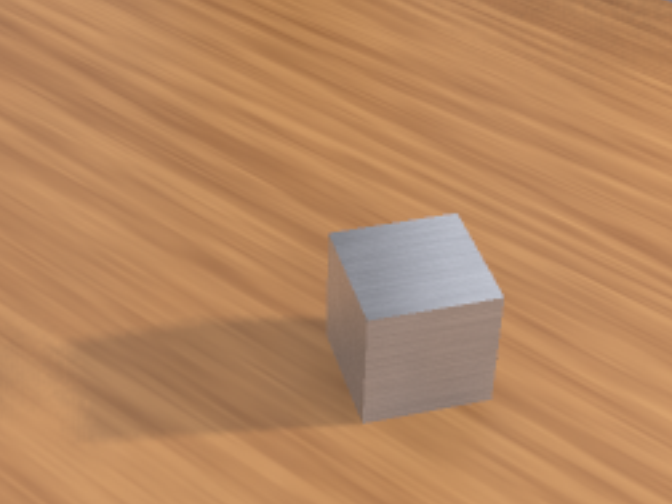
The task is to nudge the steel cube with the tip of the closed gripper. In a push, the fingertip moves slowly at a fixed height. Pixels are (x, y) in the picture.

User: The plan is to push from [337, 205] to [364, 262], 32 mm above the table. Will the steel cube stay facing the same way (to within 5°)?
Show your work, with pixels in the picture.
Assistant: In the picture, it goes mostly down.
The center of mass is at [410, 316]. Projected to the push's height, it's at [412, 284].
The push's line passes left of the center of mass.
Pushing down, left of the center of mass, turns it counterclockwise.
Answer: No.
